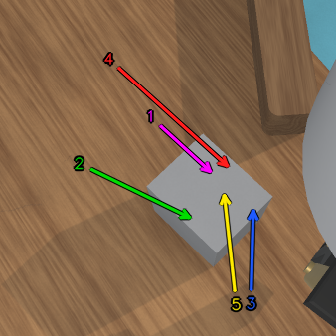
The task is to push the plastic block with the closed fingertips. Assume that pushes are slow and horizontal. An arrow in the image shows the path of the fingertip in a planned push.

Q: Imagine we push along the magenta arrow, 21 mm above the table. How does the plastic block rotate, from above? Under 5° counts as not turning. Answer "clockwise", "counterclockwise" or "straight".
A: clockwise
